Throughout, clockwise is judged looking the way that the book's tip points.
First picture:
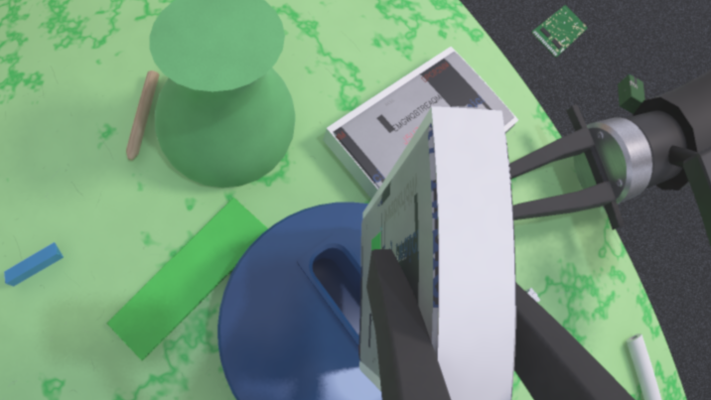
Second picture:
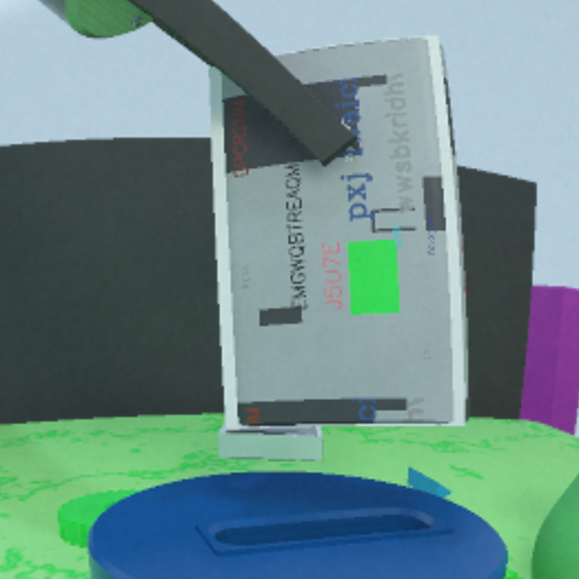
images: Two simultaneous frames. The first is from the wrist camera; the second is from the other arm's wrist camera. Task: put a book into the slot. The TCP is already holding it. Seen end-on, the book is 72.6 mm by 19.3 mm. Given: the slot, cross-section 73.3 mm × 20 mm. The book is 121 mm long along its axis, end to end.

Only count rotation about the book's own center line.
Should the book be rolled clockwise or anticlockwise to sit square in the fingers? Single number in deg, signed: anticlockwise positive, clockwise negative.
+3
